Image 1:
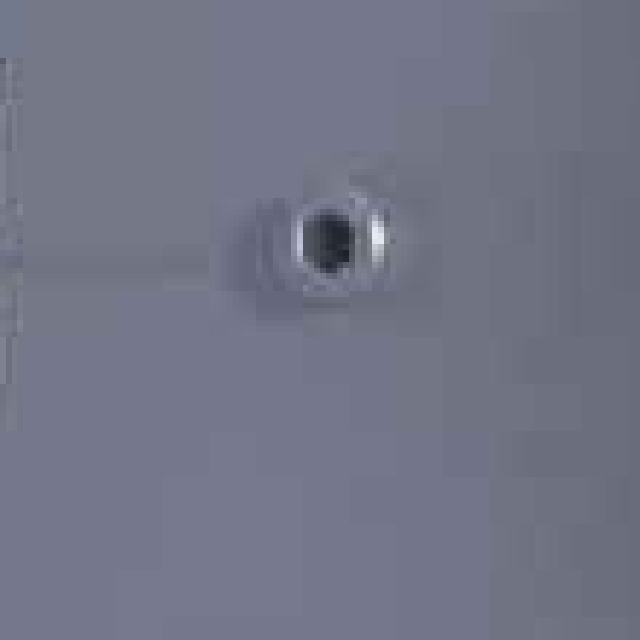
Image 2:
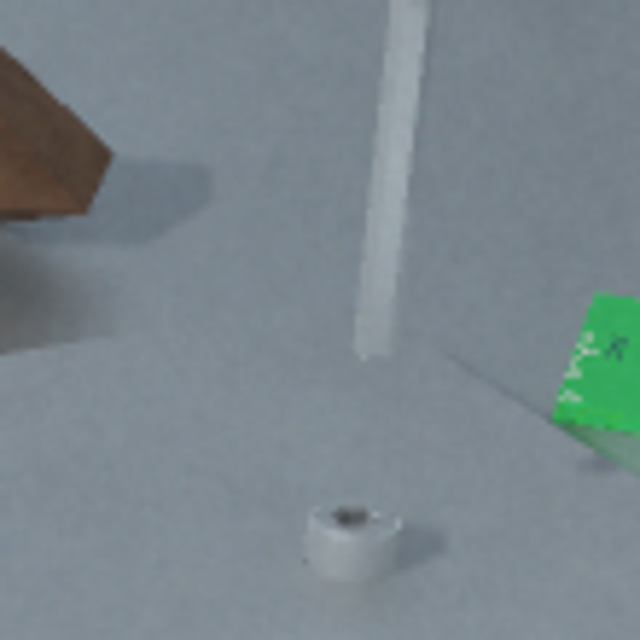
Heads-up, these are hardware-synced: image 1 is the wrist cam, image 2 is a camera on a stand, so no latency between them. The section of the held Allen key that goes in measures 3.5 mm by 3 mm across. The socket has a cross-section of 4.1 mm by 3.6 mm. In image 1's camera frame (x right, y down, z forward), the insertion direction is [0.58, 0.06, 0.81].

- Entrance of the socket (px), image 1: [326, 243]
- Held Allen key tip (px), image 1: [198, 242]
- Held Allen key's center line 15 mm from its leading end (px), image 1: [45, 240]
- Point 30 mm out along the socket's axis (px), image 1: [38, 240]
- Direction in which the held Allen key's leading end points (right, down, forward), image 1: [0.58, 0.06, 0.81]
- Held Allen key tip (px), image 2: [374, 353]
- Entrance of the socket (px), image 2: [355, 516]
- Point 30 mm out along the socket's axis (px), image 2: [396, 160]
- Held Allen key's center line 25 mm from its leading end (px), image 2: [410, 37]
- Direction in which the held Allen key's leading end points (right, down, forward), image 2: [-0.03, 0.84, 0.54]
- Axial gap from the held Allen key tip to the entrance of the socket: 0.0144 m
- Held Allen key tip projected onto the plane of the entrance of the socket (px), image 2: [355, 516]
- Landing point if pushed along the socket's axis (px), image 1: [326, 243]
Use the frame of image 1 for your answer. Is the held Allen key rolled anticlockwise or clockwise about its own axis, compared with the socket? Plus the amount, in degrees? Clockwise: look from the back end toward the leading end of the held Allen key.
Hard to tell from this view: probably between 8.0 deg clockwise and 21.0 deg anticlockwise. I'd look again from closer, or from another side.
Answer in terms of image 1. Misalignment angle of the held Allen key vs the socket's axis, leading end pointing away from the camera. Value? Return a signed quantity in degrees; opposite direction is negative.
0.0
